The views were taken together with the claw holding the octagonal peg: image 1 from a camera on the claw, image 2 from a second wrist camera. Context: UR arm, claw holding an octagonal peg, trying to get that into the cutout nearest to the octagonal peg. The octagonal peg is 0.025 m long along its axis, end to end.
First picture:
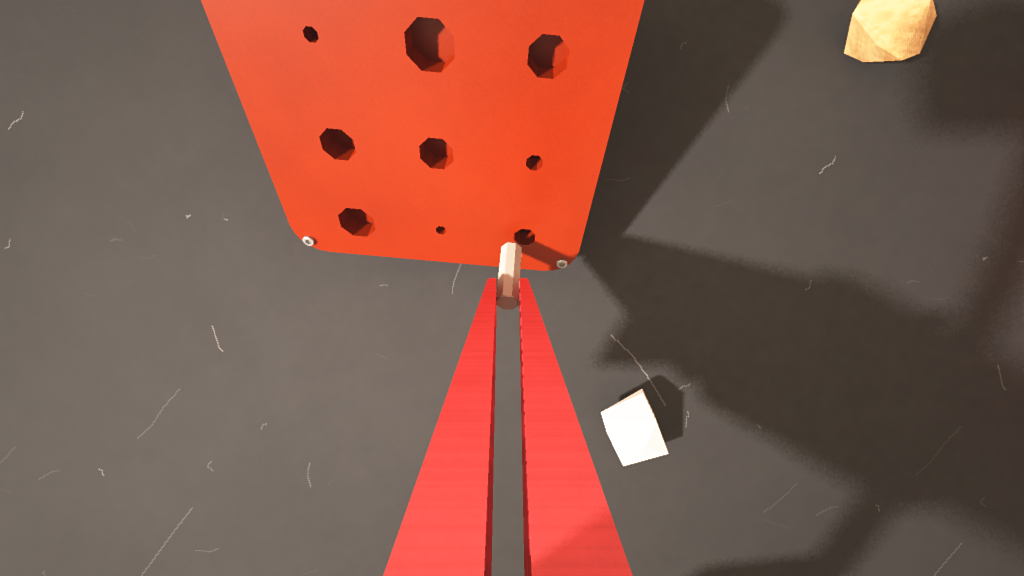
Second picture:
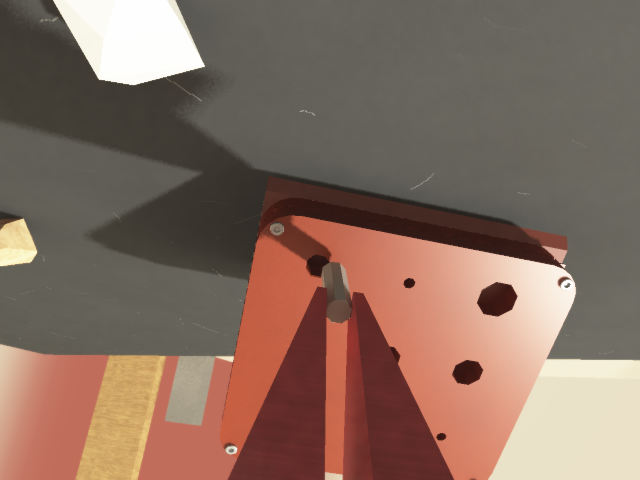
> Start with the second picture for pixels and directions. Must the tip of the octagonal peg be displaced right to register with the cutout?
No

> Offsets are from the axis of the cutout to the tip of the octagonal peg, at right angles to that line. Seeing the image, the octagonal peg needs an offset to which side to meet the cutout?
The left

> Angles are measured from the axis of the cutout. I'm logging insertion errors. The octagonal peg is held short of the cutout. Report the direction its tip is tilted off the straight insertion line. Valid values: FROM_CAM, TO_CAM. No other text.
FROM_CAM

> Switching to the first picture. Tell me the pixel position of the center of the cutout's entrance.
(524, 237)

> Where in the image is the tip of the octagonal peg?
(511, 249)

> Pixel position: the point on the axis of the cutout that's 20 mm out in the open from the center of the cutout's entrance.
(523, 276)

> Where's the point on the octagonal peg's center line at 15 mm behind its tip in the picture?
(509, 280)

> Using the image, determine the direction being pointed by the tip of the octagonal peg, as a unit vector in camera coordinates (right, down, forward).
[0.06, -0.76, 0.64]

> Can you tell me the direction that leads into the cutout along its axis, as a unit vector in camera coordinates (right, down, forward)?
[0.06, -0.74, 0.67]

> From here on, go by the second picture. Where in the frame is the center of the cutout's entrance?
(318, 266)

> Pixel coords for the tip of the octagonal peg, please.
(333, 272)

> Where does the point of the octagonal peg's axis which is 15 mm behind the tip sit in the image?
(336, 294)

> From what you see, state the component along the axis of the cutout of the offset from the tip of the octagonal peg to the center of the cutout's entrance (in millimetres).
5

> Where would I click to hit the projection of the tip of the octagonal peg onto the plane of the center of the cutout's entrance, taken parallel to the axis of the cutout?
(332, 264)

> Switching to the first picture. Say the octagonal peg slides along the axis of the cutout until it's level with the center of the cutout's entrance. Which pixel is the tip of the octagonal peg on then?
(512, 239)
